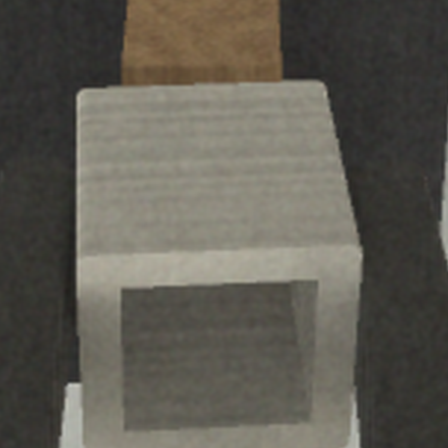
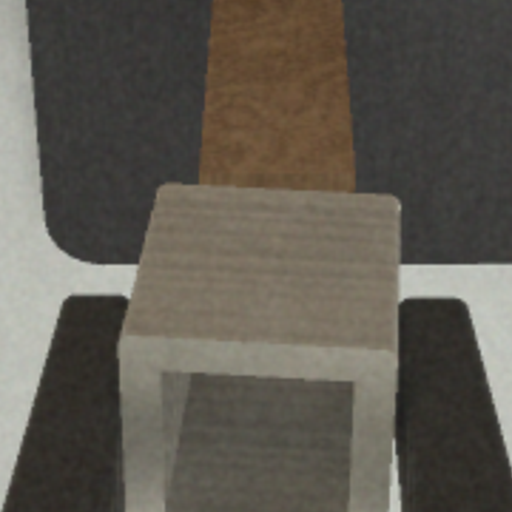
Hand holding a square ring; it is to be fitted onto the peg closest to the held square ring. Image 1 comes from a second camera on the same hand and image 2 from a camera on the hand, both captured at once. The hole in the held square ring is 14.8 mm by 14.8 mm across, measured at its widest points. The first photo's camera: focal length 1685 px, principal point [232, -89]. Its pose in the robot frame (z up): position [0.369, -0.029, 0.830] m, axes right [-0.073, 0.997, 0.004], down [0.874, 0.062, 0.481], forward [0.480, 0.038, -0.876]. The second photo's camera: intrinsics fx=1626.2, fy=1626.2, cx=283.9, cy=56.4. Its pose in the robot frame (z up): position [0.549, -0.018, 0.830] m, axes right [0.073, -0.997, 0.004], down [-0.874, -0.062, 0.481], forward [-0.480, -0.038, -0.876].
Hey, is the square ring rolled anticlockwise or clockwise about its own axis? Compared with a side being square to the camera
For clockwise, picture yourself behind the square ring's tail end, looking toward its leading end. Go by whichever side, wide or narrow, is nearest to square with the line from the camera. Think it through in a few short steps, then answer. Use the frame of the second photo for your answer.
Across its leading end, its midline runs from [160, 280] to [395, 292]
Square to the camera, that would run from [160, 271] to [394, 301]
So it's rolled about 5° anticlockwise
=> anticlockwise
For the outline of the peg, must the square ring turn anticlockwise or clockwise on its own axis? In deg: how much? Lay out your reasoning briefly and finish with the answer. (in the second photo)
Across its leading end, its midline runs from [160, 280] to [395, 292]
Matched to the peg, that would run from [160, 281] to [395, 291]
So it's rolled about 1° clockwise
=> anticlockwise, 1°
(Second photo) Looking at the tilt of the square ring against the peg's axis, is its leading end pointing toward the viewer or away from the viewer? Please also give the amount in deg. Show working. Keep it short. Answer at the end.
If it were straight, the square ring would be seen about 37° from end-on
It's seen about 37° from end-on
Its tail end leans 37 - 37 = 0°
=> 0°
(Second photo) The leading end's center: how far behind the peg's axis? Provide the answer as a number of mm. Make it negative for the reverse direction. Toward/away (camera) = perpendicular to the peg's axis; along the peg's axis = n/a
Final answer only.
0.0
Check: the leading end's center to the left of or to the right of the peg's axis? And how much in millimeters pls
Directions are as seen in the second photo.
0.0 mm
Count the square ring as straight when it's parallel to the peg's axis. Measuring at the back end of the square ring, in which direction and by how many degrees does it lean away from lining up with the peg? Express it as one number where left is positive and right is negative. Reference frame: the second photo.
+4°
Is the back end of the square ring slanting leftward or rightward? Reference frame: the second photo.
It slants leftward.
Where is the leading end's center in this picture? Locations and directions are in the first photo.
[201, 181]
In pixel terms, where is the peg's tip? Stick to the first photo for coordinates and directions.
[202, 131]
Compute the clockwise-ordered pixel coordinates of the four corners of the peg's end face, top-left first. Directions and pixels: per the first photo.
[121, 66], [281, 65], [279, 193], [126, 193]
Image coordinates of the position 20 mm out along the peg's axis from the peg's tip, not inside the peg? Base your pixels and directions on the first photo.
[199, 277]
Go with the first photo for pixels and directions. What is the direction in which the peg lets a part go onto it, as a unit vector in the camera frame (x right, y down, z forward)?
[0.00, -0.48, 0.88]
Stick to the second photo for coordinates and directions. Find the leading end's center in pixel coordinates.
[277, 286]
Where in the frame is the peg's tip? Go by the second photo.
[277, 238]
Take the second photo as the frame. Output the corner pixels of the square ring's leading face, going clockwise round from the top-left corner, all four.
[157, 181], [401, 193], [389, 385], [162, 372]
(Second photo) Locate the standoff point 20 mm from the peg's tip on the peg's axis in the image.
[277, 377]
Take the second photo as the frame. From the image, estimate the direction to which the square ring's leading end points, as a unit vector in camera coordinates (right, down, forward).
[0.07, -0.47, 0.88]
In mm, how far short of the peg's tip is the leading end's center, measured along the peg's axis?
7.5 mm
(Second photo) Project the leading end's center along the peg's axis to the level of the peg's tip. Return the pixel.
[277, 238]
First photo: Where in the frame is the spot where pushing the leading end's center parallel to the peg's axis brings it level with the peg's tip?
[202, 131]
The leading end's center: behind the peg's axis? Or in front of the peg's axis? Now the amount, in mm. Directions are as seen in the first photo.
0.0 mm
